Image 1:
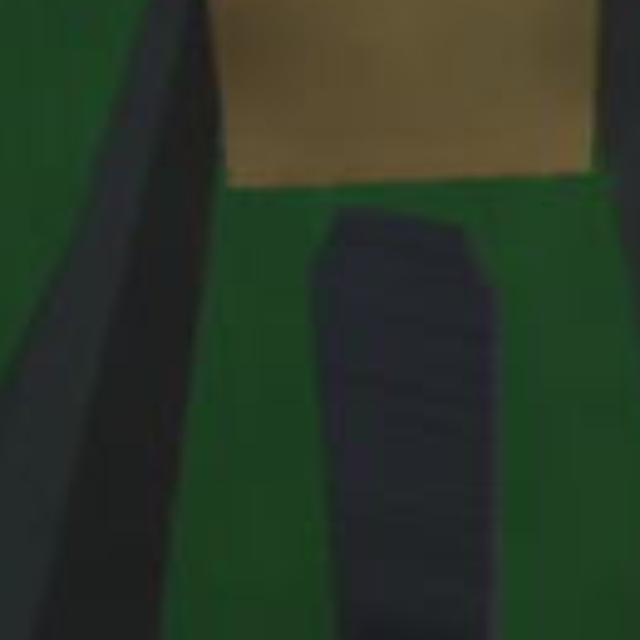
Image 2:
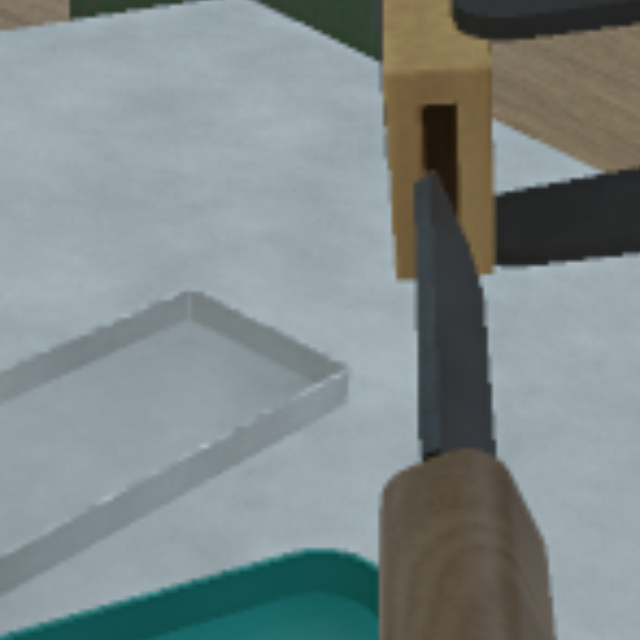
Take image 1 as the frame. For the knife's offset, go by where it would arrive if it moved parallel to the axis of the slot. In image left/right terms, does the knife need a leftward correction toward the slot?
No
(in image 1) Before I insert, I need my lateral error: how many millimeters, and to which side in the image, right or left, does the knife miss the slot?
0.8 mm, left
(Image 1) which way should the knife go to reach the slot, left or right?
right
